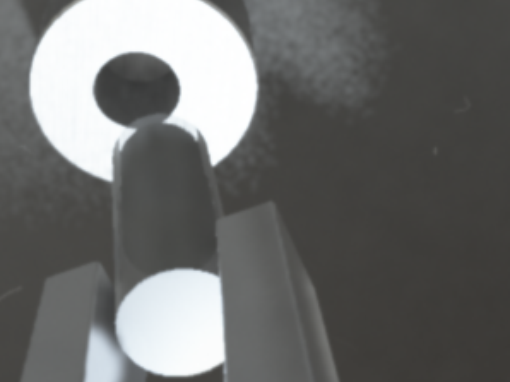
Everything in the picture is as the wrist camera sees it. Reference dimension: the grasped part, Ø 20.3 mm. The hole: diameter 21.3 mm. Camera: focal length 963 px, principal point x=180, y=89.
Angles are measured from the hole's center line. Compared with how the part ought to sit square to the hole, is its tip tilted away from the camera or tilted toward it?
Away from the camera
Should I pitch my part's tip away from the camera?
No.
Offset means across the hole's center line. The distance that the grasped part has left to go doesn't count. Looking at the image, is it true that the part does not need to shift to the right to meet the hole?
Yes
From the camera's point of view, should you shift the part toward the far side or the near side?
The far side
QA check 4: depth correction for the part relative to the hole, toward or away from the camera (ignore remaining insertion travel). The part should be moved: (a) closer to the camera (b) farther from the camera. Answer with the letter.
b
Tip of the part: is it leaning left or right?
Left.
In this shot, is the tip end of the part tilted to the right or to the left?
It's tilted to the left.
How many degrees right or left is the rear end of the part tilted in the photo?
4.2° right.
